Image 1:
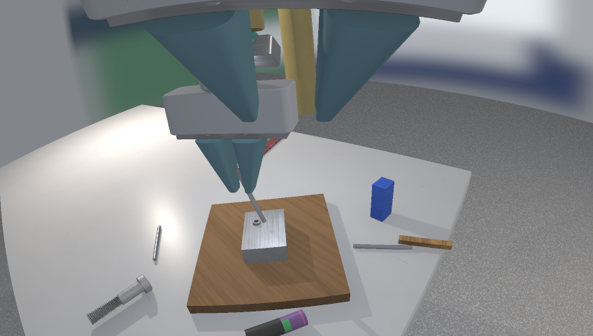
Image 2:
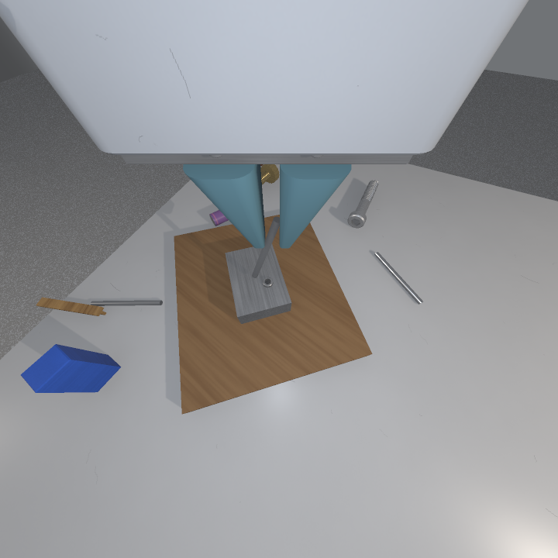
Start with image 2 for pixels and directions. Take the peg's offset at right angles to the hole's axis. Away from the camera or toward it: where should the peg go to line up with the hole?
Toward it

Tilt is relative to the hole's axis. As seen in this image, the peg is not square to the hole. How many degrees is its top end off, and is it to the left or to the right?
17 degrees, to the right

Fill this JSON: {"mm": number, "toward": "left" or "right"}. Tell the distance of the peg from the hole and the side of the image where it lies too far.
{"mm": 9, "toward": "left"}
